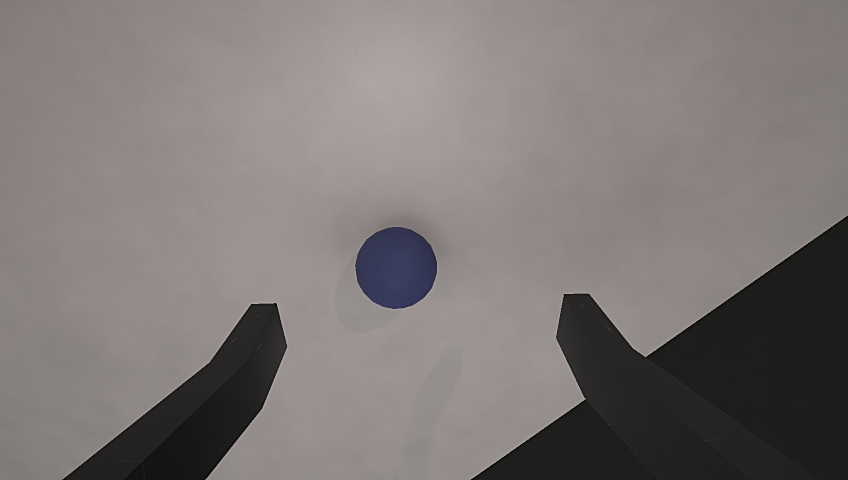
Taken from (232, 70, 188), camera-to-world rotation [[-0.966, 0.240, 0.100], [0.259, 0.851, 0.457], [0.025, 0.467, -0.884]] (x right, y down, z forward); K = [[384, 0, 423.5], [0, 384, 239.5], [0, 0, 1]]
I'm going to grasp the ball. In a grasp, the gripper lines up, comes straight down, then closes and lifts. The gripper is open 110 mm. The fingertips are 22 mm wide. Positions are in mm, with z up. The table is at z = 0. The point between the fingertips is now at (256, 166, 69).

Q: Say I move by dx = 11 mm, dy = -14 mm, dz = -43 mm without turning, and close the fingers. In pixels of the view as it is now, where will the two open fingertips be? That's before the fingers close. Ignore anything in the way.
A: (275, 248) and (504, 241)

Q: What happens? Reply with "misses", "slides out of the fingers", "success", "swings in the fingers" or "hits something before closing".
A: success

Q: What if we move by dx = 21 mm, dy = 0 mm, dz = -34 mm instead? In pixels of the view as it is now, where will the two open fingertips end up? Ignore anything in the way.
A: (262, 288) and (491, 281)

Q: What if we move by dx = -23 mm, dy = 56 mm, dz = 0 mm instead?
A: (380, 407) and (620, 398)
